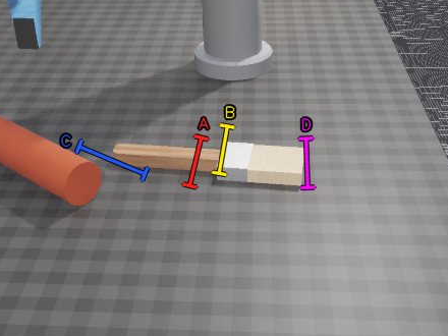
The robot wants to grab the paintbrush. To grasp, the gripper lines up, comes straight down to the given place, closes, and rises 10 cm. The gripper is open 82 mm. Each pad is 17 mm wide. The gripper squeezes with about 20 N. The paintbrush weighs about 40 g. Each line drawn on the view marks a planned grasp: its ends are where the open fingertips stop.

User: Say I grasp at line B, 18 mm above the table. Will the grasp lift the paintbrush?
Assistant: No
